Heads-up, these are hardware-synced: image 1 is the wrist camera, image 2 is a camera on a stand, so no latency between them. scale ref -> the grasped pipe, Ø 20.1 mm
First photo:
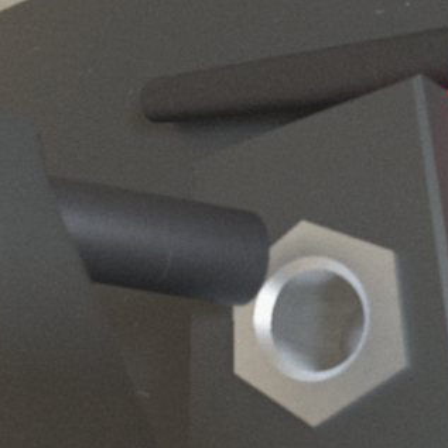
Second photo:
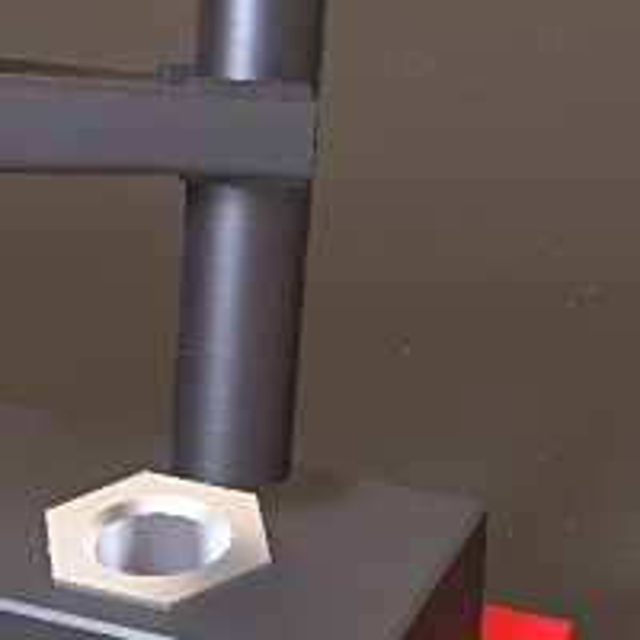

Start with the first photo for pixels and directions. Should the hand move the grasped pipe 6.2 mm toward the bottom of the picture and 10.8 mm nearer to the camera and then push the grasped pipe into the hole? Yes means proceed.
No. Tilt the grasped pipe's tail end 11° toward the top of the picture and 16° nearer to the camera, pivoting on its tip. Then make that move, and push it straight in.
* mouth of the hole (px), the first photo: x=307, y=316
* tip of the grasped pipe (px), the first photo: x=241, y=258
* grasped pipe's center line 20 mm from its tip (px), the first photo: x=151, y=242
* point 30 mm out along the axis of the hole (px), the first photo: x=200, y=275
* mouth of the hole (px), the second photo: x=156, y=535
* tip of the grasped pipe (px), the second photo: x=229, y=472
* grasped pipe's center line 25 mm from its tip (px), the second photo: x=239, y=320
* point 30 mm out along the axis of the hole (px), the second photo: x=150, y=376
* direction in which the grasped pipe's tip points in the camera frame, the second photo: [-0.07, 0.94, 0.34]
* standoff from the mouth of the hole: 10.7 mm
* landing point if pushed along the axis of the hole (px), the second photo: x=230, y=527
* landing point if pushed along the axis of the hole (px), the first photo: x=275, y=272
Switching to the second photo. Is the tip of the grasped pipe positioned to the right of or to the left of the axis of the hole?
right
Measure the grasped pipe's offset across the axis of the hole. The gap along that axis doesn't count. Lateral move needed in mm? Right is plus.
-12.3 mm
